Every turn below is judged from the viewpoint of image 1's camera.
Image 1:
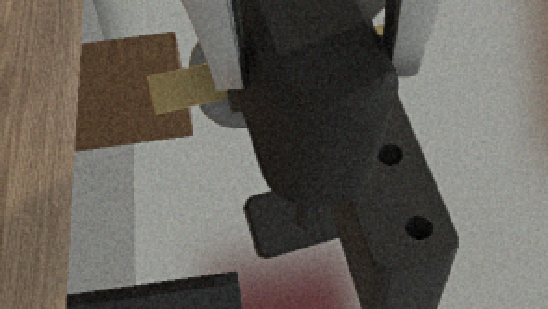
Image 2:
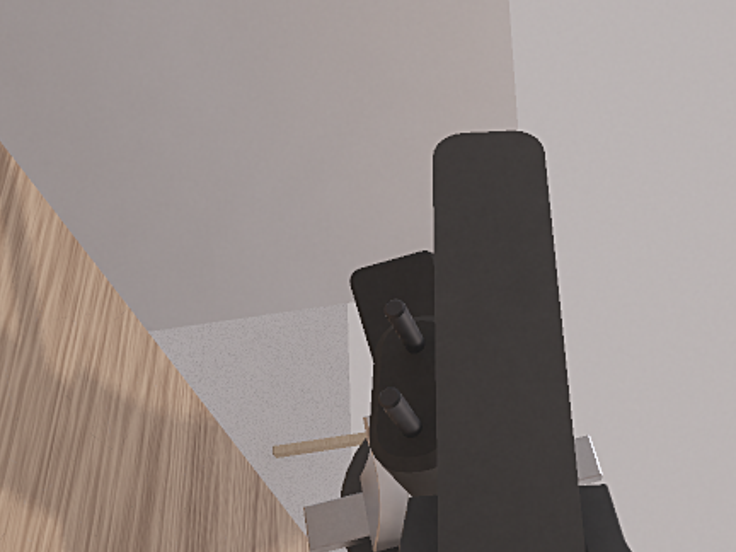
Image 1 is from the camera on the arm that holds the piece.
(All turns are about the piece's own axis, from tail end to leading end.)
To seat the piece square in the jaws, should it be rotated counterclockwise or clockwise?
clockwise
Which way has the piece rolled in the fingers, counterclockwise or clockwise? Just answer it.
counterclockwise
